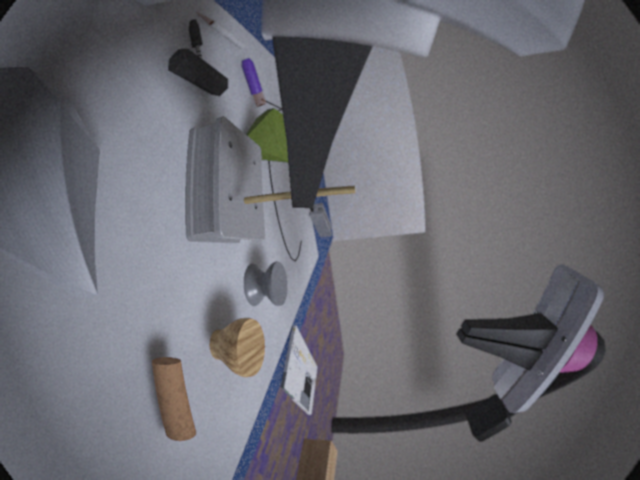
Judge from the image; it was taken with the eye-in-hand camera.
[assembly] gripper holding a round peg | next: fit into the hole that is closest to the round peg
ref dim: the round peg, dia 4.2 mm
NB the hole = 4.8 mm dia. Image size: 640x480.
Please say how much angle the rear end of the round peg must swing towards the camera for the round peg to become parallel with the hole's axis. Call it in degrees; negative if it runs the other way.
-1.5
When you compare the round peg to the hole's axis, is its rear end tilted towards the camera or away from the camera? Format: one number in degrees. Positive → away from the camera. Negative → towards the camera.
-1.5
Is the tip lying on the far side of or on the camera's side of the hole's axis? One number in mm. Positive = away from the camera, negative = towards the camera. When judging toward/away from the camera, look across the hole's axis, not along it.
+4
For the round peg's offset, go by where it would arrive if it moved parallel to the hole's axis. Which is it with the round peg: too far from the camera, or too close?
Too far from the camera, 4 mm.
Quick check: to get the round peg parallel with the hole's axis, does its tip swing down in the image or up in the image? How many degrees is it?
Down, 2.6°
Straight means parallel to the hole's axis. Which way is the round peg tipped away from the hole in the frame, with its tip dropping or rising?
rising
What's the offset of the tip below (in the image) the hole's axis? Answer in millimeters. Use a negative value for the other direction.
+4
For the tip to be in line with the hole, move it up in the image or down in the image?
Up
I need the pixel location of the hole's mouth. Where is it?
[230, 196]
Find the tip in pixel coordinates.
[245, 200]
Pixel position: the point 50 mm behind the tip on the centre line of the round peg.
[332, 191]
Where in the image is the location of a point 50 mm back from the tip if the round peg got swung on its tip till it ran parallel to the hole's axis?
[332, 186]
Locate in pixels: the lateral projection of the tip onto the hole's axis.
[241, 194]
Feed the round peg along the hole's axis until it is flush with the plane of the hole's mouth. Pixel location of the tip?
[234, 202]
